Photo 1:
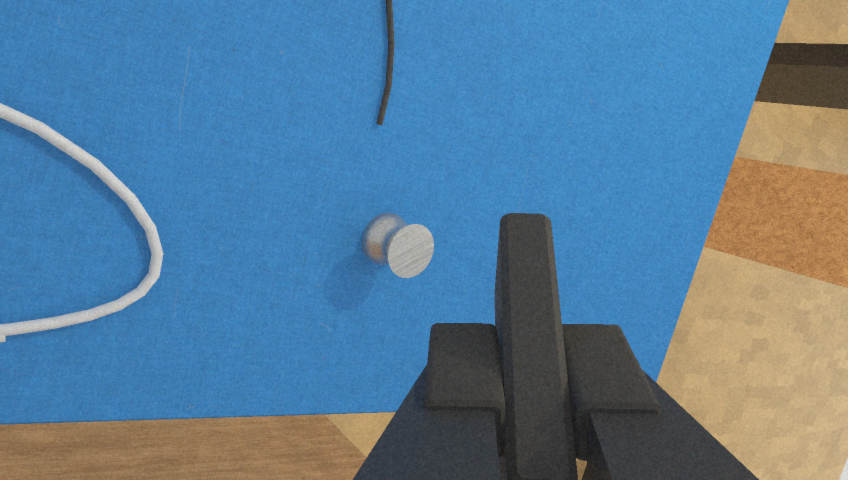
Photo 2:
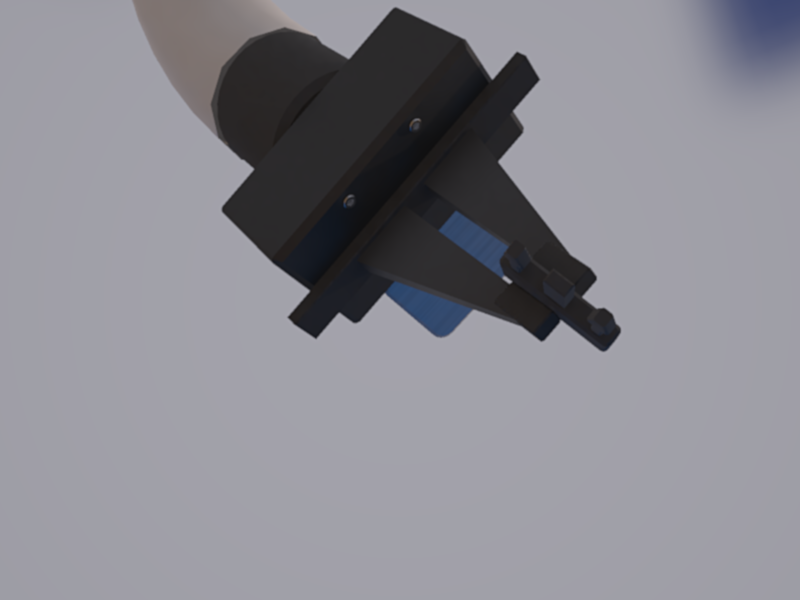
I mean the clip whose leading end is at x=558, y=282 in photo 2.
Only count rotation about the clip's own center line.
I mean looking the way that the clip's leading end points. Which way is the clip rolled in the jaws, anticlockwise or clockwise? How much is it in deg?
Clockwise, 1.3°
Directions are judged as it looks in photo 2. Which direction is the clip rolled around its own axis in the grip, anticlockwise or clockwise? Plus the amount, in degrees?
Anticlockwise, 1.3°
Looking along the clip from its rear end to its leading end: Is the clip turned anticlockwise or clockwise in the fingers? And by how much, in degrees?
Clockwise, 1.3°
